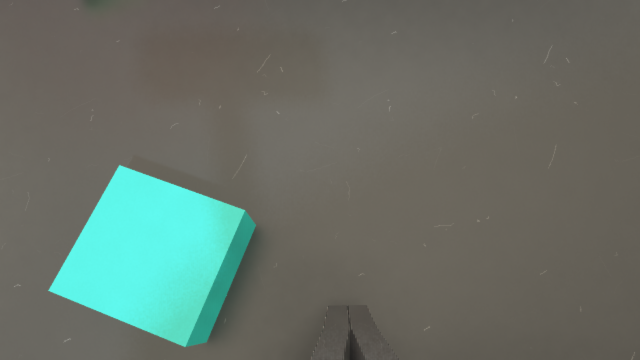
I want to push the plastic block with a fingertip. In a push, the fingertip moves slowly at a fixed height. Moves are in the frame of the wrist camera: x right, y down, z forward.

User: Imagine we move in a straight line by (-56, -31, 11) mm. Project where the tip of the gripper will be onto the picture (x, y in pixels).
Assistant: (222, 247)

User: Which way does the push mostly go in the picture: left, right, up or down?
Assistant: left

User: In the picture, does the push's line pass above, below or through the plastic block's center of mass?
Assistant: Above it

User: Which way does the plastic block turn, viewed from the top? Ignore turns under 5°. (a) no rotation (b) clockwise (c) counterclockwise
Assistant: c
